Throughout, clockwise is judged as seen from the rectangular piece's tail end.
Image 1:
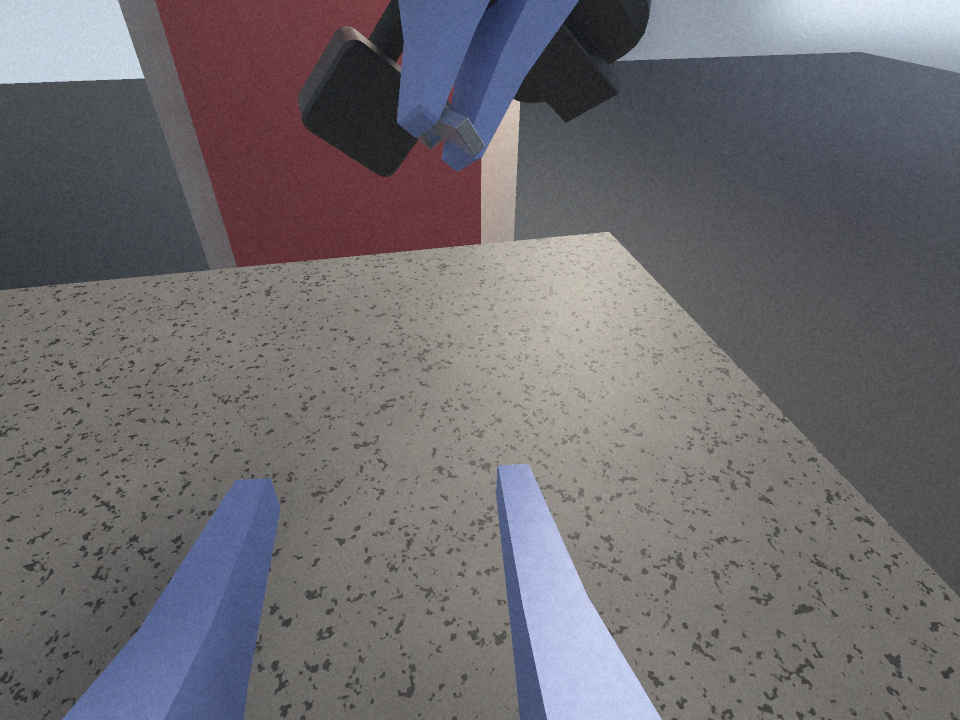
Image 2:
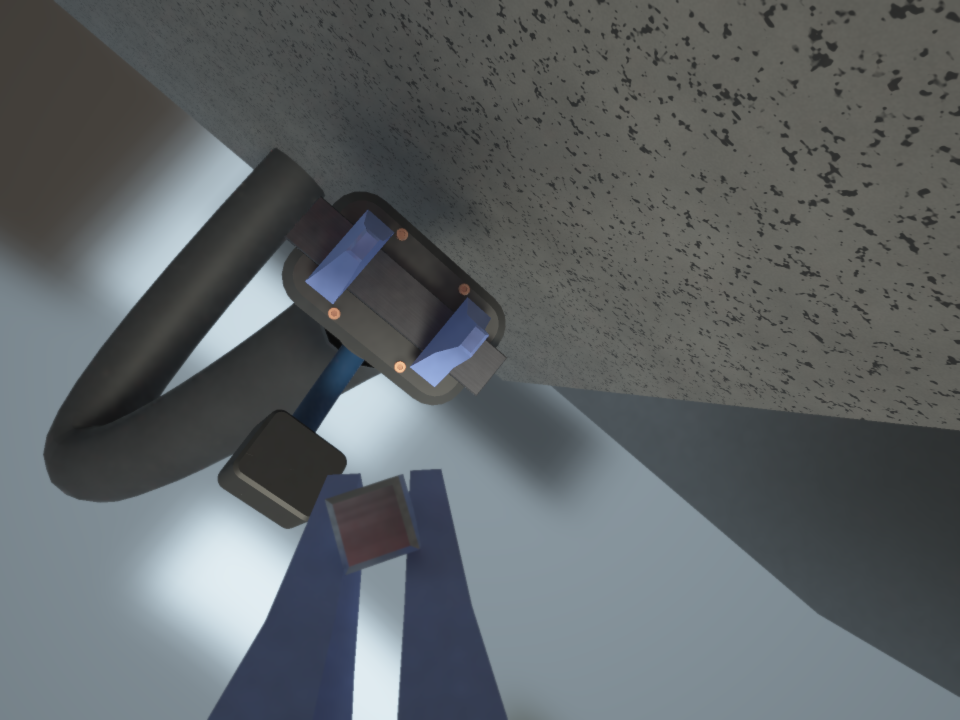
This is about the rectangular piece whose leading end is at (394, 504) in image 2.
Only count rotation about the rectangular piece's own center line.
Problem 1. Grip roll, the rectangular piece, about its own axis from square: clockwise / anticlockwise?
anticlockwise
